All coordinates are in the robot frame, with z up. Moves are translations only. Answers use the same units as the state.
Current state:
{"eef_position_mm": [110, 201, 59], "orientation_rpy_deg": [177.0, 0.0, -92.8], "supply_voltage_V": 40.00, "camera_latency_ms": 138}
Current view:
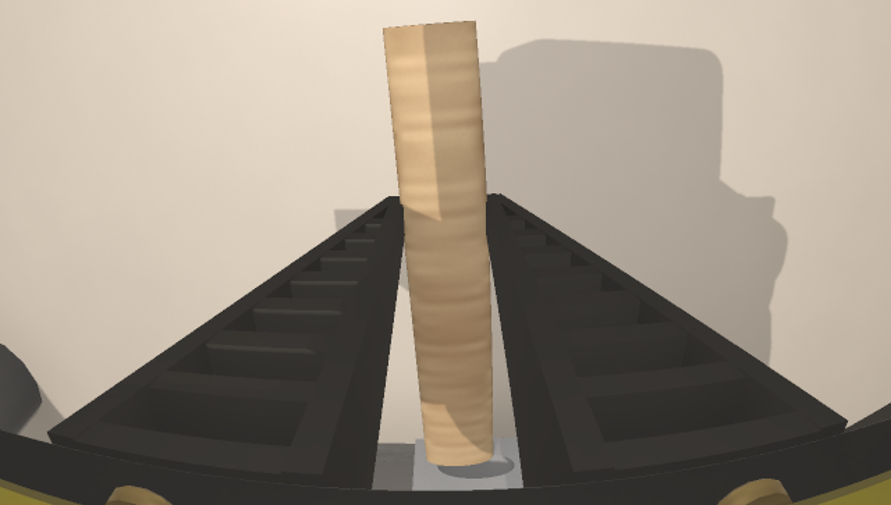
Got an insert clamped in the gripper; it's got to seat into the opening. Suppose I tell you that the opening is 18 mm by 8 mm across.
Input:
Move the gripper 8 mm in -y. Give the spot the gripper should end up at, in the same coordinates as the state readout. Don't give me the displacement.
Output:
[110, 193, 59]
